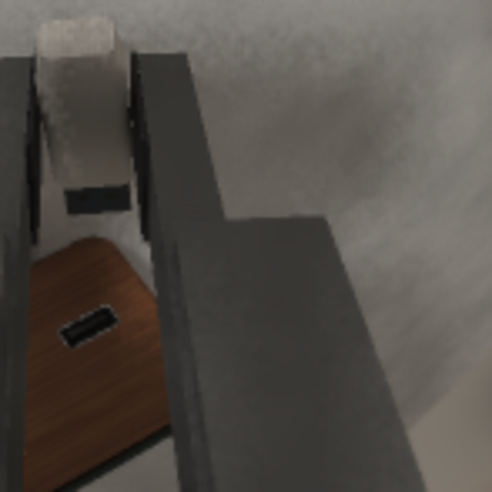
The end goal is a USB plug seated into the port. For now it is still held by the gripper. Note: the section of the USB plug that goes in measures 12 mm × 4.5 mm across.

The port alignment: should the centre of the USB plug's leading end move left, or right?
Left
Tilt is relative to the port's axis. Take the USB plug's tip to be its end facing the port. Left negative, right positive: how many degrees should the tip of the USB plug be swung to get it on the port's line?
-4°
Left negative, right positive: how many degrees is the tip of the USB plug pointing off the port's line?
4°
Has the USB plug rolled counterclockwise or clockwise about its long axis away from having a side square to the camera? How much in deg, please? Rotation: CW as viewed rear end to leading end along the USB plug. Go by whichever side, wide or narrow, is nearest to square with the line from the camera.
Clockwise, 5°
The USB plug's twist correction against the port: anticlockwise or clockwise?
The twist correction is anticlockwise.
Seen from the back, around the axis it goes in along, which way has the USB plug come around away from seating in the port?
Clockwise
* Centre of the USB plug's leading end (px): (99, 204)
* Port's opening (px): (89, 326)
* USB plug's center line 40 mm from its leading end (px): (79, 61)
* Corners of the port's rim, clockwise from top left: (58, 331), (107, 305), (119, 322), (70, 348)
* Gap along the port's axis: 45.0 mm
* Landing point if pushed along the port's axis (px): (102, 325)
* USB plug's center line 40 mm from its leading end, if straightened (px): (96, 54)
